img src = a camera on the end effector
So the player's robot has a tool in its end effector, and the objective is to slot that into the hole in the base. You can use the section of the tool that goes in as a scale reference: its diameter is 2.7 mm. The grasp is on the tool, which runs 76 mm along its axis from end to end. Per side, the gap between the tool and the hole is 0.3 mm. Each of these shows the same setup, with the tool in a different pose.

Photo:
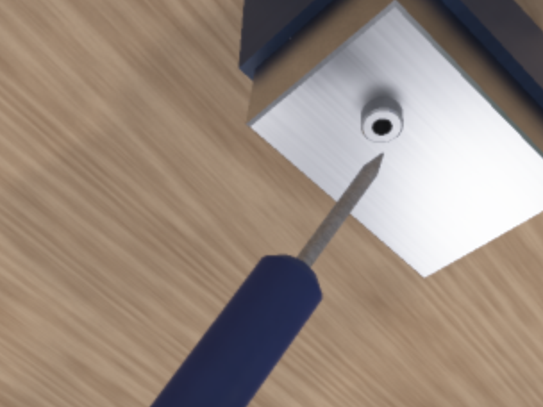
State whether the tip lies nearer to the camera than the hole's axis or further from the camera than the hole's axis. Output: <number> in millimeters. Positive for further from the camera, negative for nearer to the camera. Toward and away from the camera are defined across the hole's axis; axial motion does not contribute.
0.0

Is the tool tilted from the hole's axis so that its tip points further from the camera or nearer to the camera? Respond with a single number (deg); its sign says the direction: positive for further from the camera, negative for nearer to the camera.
-13

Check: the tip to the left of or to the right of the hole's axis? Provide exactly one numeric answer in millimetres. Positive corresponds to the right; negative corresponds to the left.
0.0

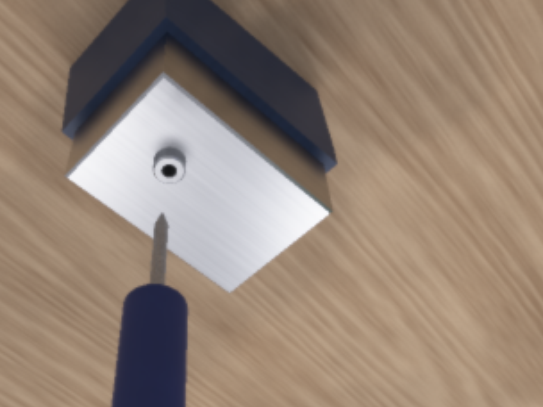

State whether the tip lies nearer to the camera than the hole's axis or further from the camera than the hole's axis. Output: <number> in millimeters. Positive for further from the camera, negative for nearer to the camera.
-1.1

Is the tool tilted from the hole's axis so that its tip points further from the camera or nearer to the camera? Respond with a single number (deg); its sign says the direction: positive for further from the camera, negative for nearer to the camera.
0

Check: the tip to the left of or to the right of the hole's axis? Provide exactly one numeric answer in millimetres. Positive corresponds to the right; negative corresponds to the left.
-0.8

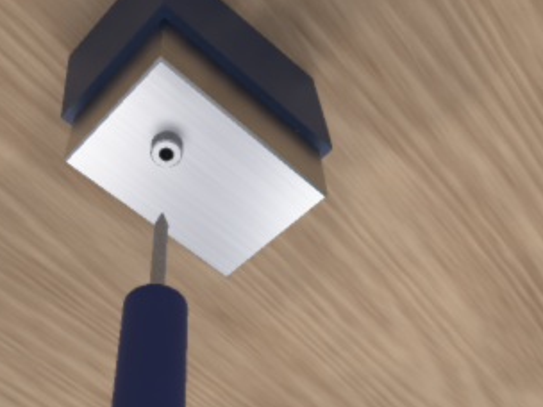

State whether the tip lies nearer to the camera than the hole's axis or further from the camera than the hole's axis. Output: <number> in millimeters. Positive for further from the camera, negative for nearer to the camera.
0.0

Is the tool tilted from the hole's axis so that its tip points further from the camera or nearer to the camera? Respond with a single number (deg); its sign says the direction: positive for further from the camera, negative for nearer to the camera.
0

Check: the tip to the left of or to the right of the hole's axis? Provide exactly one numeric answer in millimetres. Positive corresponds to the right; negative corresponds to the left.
0.0
